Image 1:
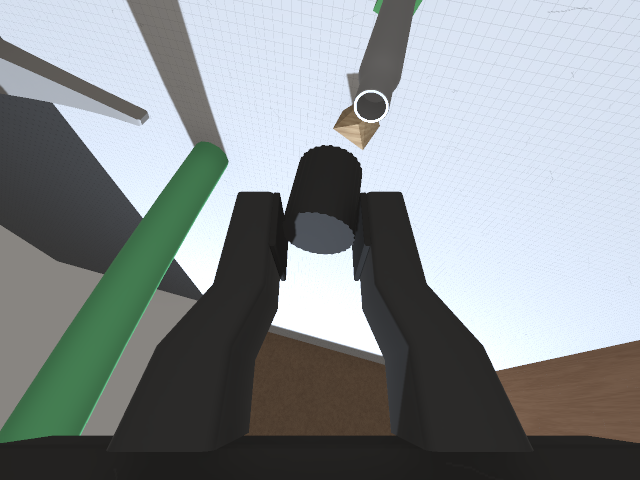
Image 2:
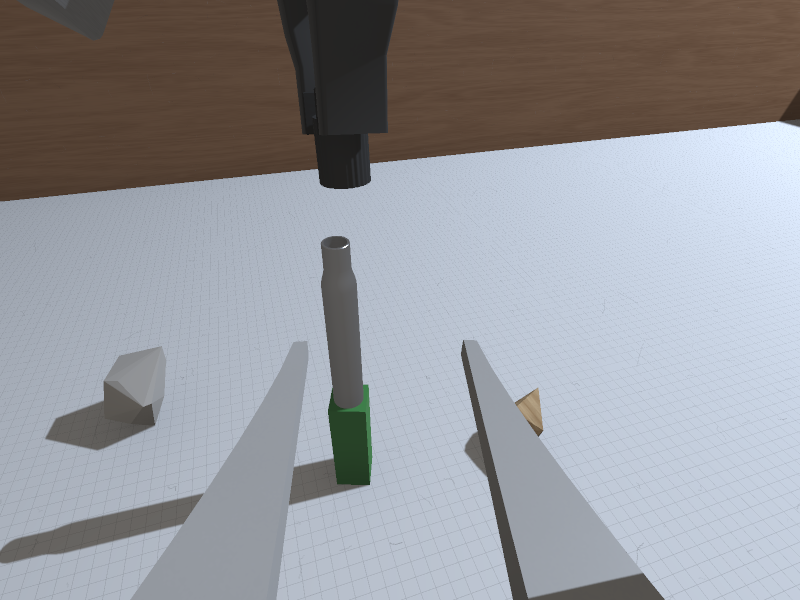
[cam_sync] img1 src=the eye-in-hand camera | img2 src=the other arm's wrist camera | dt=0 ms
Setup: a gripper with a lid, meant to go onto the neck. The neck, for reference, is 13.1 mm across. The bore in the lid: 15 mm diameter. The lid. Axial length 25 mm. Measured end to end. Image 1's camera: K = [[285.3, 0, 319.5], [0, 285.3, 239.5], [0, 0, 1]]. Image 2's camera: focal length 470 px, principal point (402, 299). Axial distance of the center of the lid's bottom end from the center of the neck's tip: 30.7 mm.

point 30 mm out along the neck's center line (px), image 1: (355, 163)
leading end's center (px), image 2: (345, 181)

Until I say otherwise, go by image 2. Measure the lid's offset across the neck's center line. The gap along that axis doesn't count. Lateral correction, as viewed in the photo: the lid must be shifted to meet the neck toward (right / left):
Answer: Left
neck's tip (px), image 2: (335, 242)
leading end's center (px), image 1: (330, 171)

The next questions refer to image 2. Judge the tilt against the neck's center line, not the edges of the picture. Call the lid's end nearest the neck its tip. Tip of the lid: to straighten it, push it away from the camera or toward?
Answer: Away
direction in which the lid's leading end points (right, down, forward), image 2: [0.03, 0.86, 0.50]
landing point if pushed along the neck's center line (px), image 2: (350, 248)
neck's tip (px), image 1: (370, 107)
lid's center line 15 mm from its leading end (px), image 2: (342, 143)

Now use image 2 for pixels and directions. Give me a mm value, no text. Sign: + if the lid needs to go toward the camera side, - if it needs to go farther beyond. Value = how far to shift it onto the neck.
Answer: -6

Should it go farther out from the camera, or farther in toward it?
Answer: Farther out from the camera, 6 mm.
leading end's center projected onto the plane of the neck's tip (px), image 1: (348, 115)
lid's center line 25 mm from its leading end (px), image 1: (317, 234)
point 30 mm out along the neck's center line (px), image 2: (329, 178)

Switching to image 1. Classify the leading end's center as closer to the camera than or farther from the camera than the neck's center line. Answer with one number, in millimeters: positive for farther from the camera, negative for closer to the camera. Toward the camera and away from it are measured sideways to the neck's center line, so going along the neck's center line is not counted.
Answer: 6

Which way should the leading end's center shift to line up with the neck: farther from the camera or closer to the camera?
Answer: closer
